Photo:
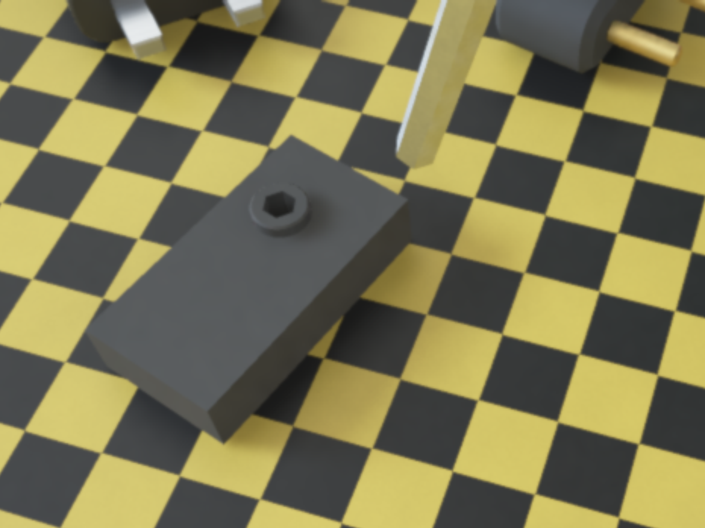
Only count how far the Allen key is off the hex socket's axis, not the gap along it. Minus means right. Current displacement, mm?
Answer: -22 mm
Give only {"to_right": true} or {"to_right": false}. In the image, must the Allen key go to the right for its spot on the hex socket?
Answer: {"to_right": false}
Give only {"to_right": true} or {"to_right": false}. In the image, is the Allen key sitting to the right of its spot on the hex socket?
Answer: {"to_right": true}
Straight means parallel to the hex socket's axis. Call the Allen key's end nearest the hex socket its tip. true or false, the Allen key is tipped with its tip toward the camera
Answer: false
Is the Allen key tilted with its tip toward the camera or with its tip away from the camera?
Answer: It's tilted 13° with its tip away from the camera.
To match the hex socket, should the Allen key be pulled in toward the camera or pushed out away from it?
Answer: Pushed out
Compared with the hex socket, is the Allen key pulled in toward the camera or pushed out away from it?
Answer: Pulled in
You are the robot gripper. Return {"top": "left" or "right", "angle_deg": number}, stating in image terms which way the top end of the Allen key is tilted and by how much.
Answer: {"top": "right", "angle_deg": 13}
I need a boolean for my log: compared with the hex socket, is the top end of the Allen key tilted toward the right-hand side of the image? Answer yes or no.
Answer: yes
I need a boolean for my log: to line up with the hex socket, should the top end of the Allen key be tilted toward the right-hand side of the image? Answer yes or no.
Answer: no
